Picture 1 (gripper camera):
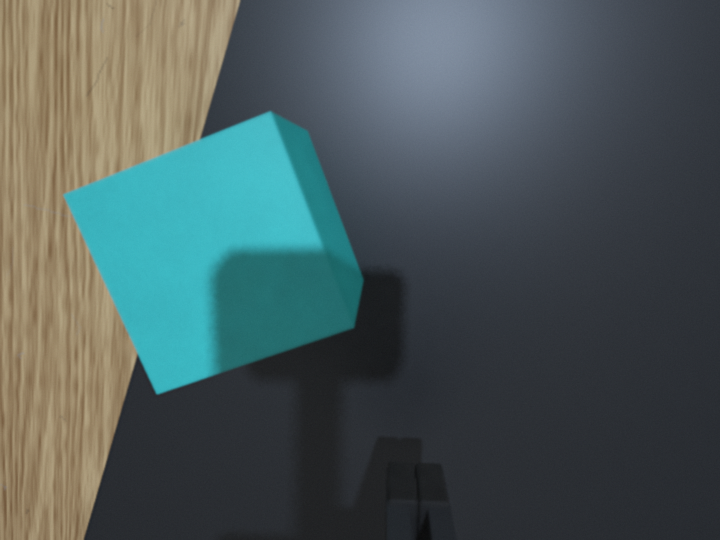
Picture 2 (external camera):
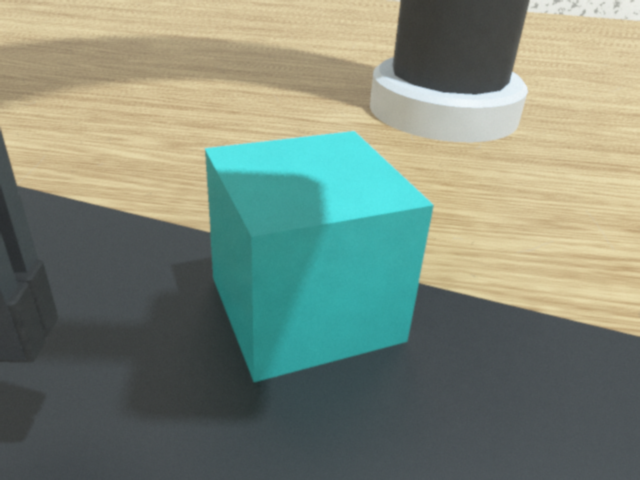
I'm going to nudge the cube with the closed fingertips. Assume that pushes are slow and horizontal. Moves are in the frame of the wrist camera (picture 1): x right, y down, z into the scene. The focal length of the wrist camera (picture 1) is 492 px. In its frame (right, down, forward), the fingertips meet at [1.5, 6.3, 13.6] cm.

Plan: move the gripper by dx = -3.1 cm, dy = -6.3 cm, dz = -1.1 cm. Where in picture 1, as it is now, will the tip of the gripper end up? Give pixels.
[295, 269]

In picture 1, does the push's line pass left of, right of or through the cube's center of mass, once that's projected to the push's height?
Right of it

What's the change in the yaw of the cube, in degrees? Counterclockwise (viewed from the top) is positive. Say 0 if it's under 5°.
24

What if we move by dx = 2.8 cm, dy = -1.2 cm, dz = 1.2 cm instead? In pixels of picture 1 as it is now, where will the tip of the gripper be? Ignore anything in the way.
[502, 439]

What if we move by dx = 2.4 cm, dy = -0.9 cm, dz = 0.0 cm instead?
[498, 464]

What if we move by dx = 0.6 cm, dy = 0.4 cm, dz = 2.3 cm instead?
[425, 475]

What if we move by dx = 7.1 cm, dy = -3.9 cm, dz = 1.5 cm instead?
[637, 349]
